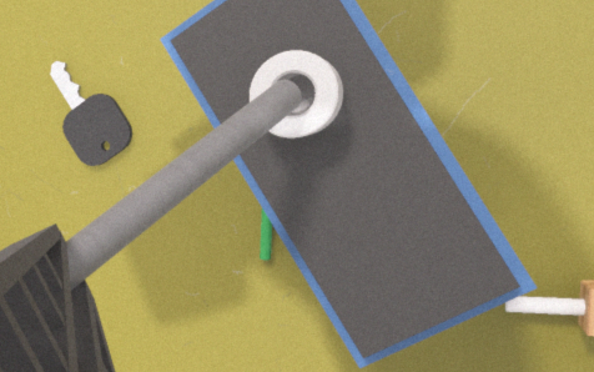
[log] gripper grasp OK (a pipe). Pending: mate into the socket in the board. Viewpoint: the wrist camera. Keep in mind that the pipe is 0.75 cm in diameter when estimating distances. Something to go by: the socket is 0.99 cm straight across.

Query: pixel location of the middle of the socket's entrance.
(292, 94)
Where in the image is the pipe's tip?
(286, 95)
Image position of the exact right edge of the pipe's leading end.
(301, 97)
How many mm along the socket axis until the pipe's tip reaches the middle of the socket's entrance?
Unclear when looking along the axis: roughly 0 to 12 mm. A look from the side would settle it.
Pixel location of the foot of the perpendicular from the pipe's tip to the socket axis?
(290, 94)
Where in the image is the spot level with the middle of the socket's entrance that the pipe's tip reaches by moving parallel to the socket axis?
(289, 95)
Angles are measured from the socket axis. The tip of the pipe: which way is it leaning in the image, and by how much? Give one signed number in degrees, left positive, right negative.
-22°
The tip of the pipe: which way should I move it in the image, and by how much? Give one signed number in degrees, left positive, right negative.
22°
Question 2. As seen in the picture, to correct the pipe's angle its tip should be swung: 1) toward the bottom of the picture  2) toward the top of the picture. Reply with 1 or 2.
1
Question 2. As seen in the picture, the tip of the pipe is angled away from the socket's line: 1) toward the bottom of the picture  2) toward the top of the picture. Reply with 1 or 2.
2
